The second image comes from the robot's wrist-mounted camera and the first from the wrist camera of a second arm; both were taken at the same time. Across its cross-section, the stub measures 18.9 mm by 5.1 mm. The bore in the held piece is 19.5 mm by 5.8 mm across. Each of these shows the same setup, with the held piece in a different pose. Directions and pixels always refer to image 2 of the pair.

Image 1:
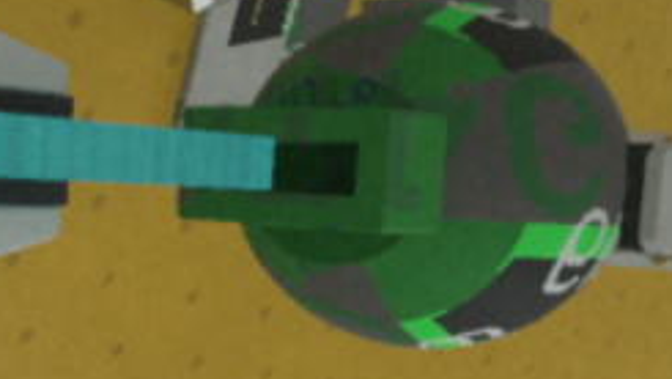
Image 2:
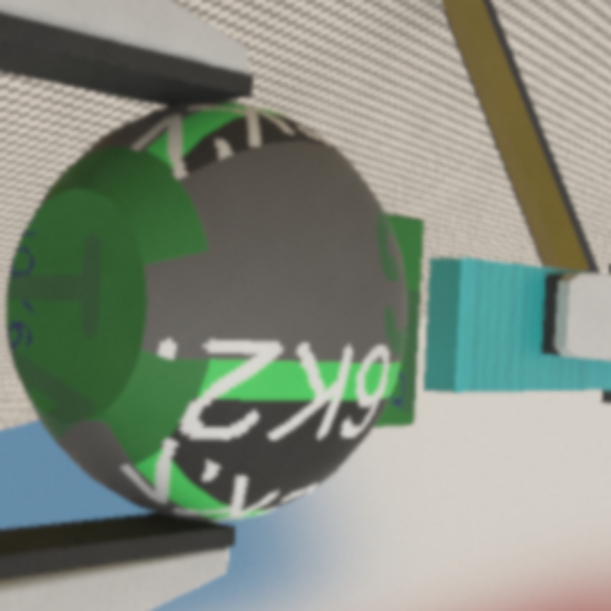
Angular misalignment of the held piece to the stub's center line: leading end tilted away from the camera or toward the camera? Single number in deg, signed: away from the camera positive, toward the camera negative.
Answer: 0

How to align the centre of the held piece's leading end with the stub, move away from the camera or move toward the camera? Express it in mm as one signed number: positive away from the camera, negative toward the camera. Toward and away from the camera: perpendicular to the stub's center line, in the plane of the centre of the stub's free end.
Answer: 0.0

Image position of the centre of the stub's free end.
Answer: (442, 324)

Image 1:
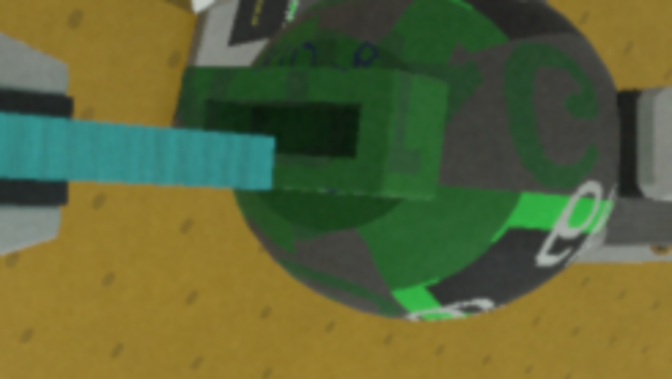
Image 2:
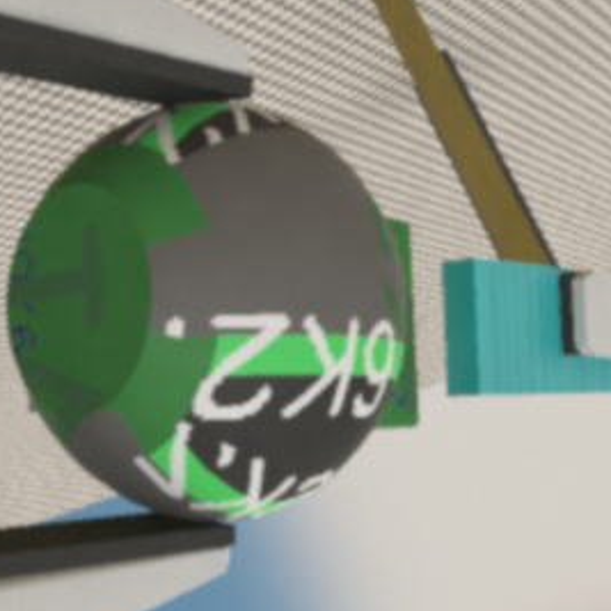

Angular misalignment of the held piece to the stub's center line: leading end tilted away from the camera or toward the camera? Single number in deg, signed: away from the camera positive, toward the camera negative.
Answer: 1

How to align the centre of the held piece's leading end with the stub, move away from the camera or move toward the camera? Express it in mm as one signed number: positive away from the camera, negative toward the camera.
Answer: -4.2

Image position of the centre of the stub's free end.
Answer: (460, 327)
